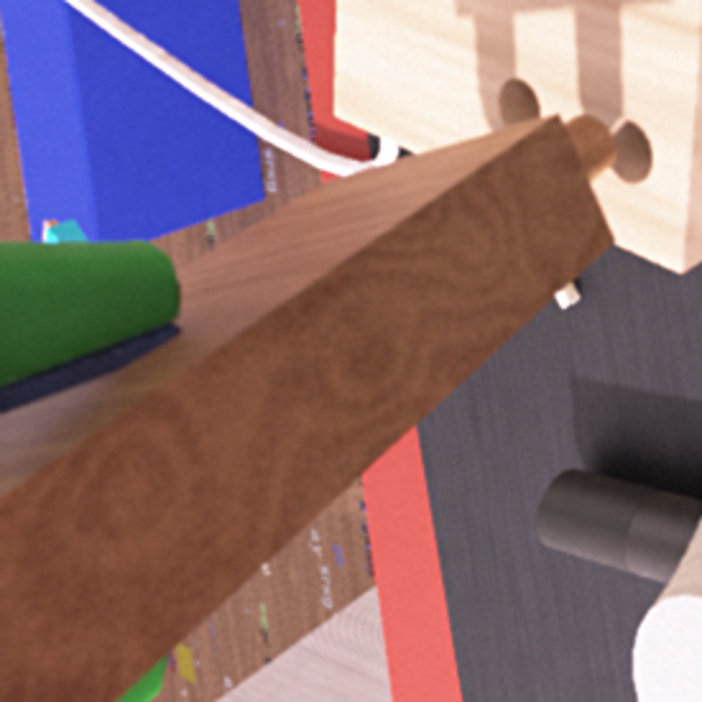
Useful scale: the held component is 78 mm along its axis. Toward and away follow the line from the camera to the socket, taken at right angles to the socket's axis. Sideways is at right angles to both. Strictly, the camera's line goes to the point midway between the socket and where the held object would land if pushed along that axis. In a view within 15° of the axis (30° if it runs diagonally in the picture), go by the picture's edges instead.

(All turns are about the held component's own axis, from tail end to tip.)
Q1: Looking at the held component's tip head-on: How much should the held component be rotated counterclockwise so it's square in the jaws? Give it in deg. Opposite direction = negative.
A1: +25

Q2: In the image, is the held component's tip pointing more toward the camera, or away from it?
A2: Away
